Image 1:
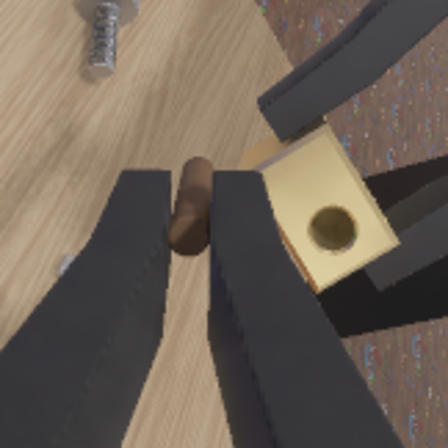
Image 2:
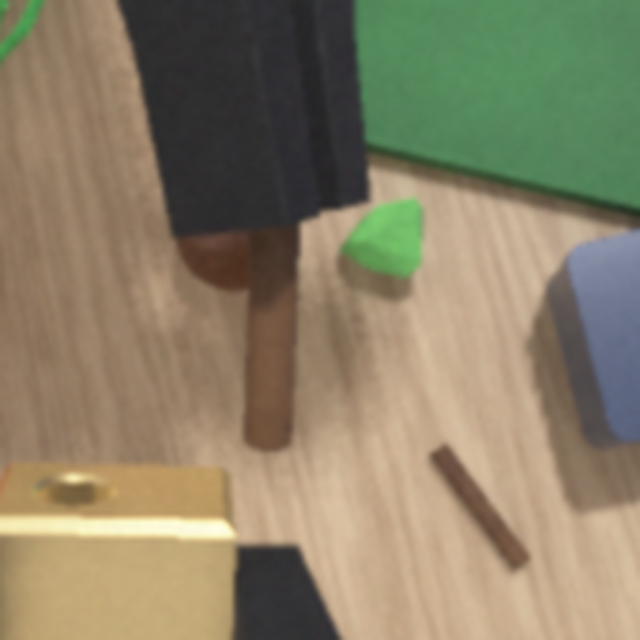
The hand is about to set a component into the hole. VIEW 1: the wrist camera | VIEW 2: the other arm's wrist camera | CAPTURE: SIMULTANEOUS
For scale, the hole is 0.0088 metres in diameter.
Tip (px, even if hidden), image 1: (198, 172)
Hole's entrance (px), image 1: (332, 230)
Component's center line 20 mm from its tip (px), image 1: (194, 199)
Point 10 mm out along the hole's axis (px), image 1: (338, 246)
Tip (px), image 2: (267, 444)
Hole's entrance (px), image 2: (74, 489)
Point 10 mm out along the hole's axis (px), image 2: (74, 408)
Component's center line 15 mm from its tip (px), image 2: (271, 334)
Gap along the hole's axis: 0 mm
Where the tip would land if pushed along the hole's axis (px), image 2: (267, 445)
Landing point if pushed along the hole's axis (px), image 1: (198, 172)
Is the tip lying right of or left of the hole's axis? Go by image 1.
Left
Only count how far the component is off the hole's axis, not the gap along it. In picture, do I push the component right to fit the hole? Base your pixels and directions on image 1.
Yes
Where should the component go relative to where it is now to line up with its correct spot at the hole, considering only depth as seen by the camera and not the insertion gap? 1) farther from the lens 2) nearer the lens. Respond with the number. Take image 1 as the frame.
1
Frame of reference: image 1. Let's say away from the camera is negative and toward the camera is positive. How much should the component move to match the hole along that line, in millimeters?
-15 mm
